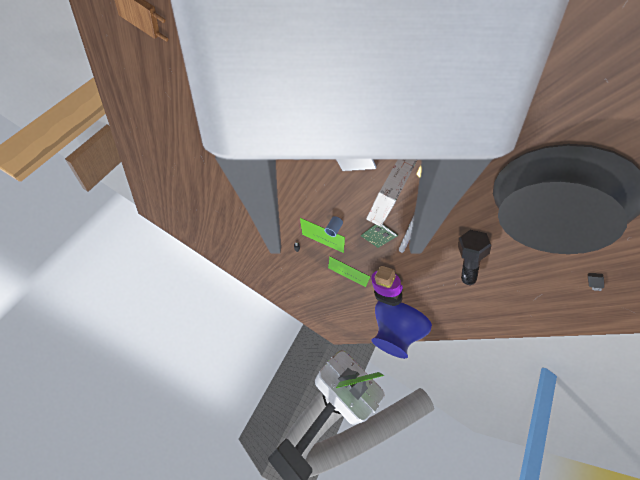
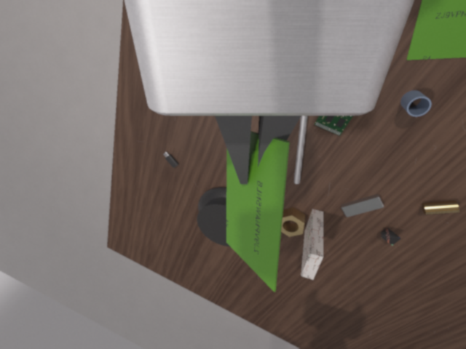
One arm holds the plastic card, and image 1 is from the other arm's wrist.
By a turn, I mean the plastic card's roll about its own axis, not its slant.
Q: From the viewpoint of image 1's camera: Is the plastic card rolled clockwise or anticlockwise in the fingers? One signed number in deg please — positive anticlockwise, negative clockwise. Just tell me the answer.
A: -31

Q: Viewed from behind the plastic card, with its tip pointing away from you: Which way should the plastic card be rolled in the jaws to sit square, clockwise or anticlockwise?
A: Clockwise

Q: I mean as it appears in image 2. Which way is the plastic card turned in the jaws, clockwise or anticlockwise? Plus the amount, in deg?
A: 31° anticlockwise

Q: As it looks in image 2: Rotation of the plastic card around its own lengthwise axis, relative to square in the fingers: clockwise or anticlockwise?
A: Anticlockwise
